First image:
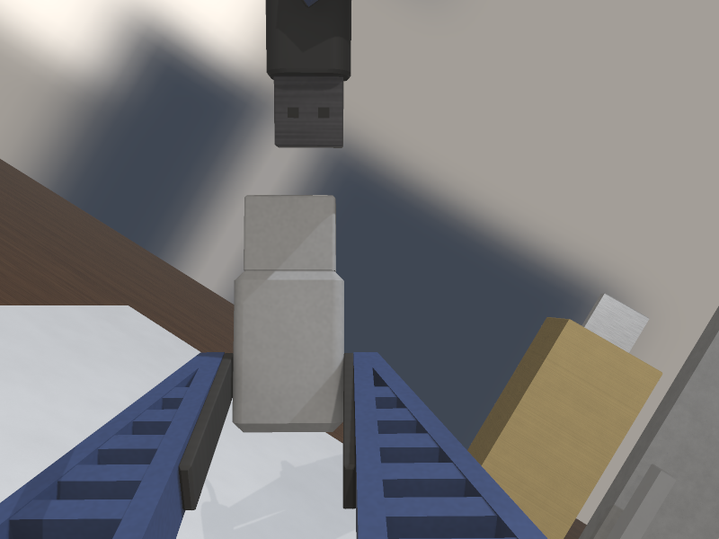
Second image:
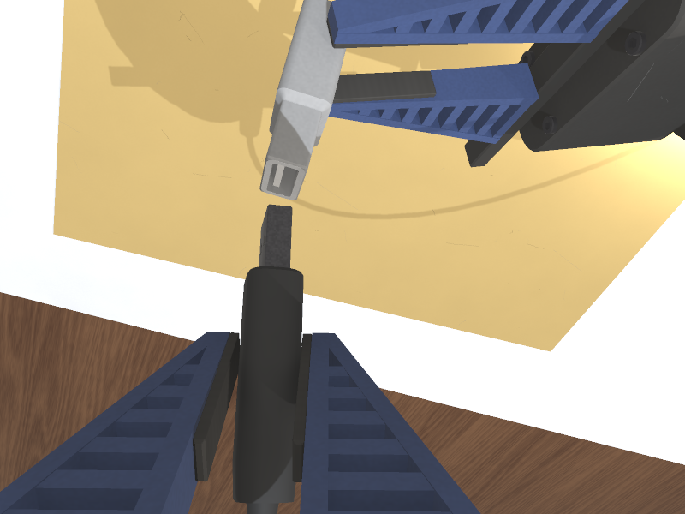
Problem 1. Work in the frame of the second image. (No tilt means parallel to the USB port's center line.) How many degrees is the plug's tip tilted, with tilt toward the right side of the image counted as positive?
-11°
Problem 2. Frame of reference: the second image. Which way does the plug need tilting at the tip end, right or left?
Right
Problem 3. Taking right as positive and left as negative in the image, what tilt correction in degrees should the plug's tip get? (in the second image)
11°
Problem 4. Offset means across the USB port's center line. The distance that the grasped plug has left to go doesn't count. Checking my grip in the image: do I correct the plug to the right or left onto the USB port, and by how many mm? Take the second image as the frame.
Left, 0.8 mm
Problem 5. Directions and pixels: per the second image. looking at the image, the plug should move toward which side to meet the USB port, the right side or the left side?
the left side
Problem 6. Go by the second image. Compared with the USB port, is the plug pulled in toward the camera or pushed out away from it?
Pulled in
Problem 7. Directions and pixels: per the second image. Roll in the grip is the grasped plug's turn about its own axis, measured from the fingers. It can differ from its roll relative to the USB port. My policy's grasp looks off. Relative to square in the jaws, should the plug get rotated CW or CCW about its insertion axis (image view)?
CCW
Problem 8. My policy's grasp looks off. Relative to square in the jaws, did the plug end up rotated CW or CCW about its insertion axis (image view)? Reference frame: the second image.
CW
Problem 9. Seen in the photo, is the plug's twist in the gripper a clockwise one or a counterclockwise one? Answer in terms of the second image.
It's a clockwise twist.
